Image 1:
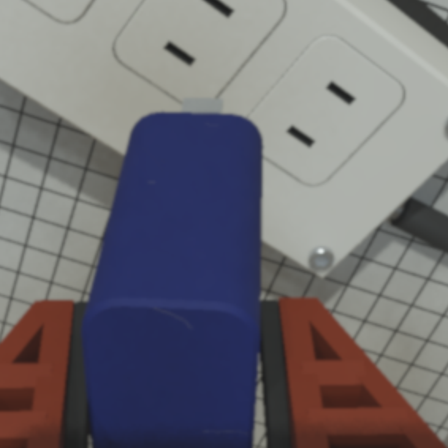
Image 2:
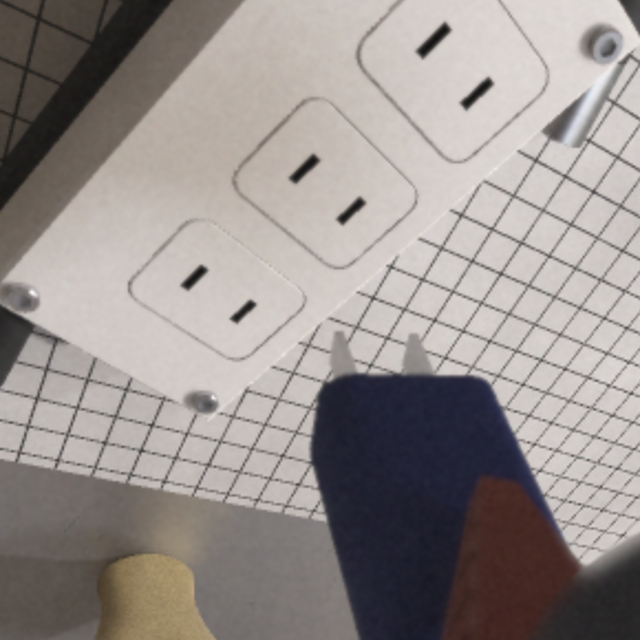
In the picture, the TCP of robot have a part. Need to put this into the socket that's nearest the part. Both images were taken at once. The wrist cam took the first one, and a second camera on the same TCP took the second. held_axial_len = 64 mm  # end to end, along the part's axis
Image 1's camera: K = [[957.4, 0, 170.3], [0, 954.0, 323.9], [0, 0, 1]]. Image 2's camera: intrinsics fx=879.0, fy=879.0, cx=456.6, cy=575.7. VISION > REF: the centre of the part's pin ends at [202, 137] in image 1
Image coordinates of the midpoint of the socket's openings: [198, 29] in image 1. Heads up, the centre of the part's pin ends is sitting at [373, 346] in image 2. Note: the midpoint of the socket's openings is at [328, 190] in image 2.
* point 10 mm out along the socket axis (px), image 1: [198, 51]
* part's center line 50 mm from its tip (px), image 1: [179, 324]
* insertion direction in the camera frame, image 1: [0.01, -0.65, 0.76]
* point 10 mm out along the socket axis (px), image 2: [335, 221]
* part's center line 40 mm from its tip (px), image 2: [437, 521]
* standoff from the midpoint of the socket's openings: 44.9 mm
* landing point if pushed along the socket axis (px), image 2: [334, 192]
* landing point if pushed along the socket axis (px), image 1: [199, 23]
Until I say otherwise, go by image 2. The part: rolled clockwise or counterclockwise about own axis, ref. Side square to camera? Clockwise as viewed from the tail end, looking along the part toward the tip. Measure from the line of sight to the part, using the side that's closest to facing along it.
clockwise
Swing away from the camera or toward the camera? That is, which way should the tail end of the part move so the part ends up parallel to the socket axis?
away
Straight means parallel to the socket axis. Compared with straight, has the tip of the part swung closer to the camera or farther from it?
farther
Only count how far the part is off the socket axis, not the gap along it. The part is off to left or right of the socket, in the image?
Right
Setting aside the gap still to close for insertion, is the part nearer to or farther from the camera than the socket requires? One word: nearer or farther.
farther
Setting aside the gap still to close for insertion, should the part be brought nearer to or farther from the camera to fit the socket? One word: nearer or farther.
nearer
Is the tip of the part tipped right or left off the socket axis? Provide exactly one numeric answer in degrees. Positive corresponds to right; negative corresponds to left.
-4
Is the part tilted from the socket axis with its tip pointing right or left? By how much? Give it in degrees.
left, 4°
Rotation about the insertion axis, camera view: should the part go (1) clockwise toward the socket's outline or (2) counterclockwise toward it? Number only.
1
